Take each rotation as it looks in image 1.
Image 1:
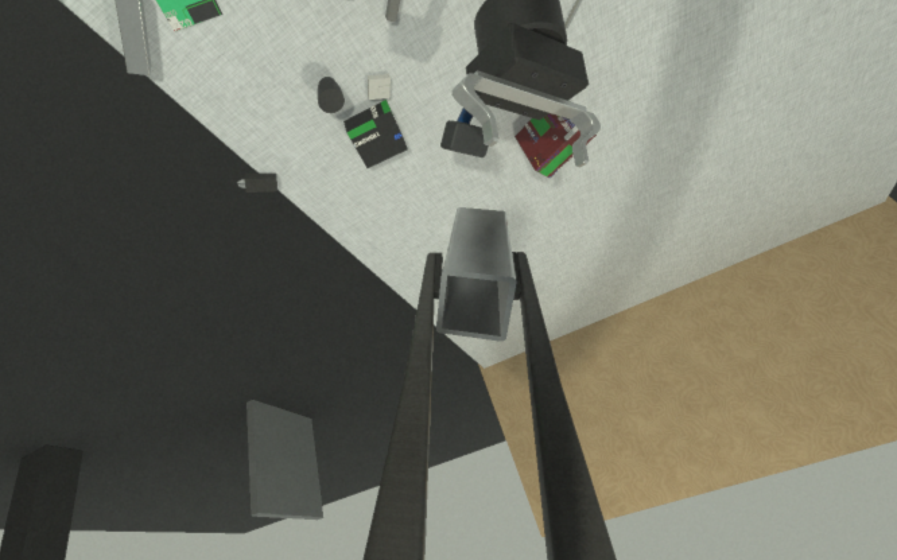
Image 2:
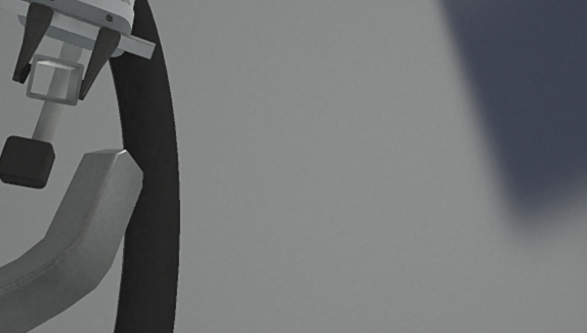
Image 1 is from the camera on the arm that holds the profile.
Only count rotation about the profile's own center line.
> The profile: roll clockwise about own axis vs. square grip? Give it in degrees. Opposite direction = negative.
6
